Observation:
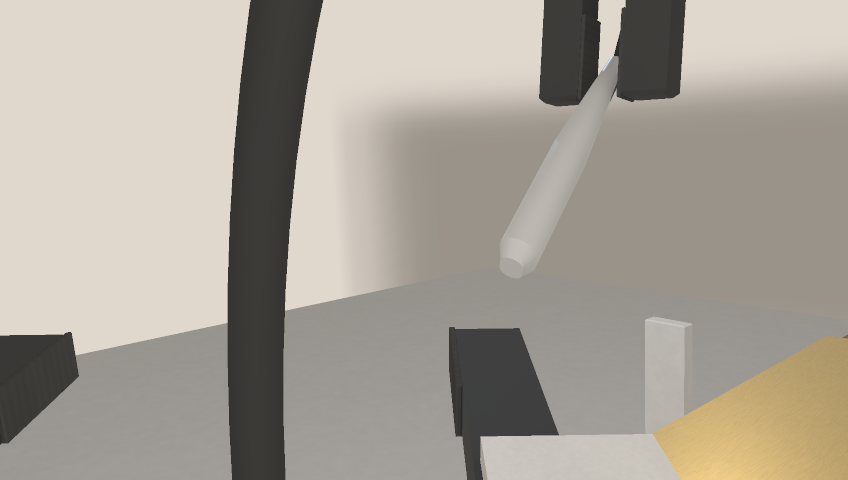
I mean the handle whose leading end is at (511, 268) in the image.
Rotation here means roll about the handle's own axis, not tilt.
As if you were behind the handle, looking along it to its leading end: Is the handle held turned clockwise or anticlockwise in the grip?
Anticlockwise
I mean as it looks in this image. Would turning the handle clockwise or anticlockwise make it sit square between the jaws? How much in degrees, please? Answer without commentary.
Anticlockwise, 29 degrees
